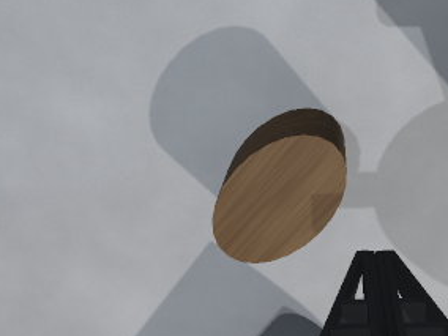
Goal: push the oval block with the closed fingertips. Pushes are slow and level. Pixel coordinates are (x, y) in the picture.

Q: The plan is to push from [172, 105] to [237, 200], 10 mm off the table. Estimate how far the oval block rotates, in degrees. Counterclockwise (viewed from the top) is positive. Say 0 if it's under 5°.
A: 32
